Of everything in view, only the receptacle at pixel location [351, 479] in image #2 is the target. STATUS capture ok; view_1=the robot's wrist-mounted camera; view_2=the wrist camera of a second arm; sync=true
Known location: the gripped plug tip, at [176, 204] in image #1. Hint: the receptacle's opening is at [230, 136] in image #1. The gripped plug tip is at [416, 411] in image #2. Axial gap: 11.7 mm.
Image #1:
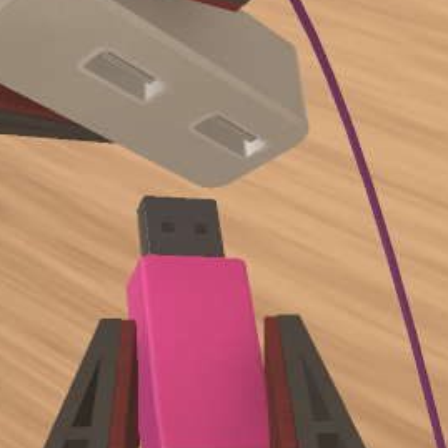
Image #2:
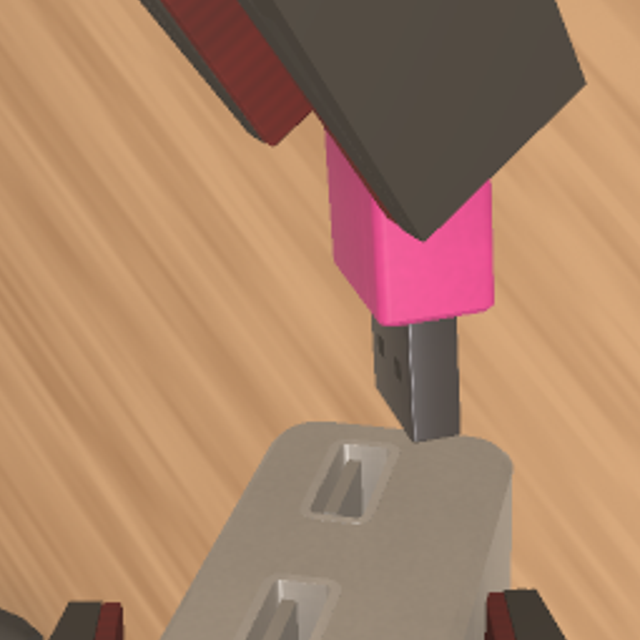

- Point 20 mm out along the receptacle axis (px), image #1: [240, 242]
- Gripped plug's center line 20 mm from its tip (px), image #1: [191, 320]
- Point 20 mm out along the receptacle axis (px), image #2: [344, 294]
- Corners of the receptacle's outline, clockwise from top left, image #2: [341, 443], [392, 449], [361, 519], [307, 512]
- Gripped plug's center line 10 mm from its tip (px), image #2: [411, 308]
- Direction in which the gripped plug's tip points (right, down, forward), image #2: [0.07, 0.93, 0.37]
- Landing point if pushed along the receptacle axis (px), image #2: [418, 520]
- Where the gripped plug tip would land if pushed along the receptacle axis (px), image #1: [173, 144]
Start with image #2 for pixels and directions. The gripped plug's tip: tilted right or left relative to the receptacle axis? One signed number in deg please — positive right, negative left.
1.7
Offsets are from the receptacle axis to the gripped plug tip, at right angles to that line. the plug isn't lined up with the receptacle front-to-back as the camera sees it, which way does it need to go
back, away from the camera
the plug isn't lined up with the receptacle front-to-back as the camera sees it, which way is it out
forward, toward the camera
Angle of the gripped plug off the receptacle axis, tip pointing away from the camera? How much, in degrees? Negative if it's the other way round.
-3.4
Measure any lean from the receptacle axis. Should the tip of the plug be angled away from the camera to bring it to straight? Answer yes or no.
yes
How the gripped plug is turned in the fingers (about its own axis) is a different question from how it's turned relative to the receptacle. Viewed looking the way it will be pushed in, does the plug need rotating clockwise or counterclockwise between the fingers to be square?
counterclockwise
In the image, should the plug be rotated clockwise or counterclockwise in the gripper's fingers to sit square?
counterclockwise
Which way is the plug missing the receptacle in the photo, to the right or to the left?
It's missing it to the right.
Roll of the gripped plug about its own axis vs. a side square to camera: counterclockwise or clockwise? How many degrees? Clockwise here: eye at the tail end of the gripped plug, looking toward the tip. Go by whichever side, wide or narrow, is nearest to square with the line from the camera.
Counterclockwise, 15.8°
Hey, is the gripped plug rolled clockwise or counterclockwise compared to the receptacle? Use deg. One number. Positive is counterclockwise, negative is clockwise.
29.2
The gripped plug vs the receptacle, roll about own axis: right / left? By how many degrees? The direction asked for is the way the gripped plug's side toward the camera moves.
Right, 29.2°
